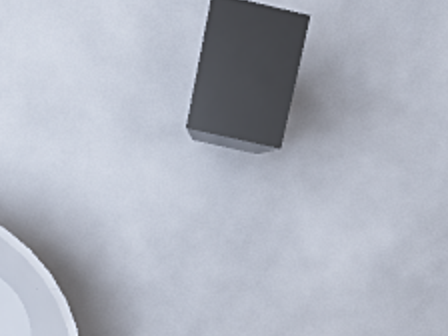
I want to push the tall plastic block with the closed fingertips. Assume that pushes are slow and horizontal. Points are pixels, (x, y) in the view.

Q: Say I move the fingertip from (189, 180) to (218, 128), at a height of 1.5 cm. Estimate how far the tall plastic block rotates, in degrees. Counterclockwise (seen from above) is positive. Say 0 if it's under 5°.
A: 0

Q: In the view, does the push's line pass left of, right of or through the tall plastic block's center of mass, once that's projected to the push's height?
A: Through it

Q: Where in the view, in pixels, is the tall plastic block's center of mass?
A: (239, 90)
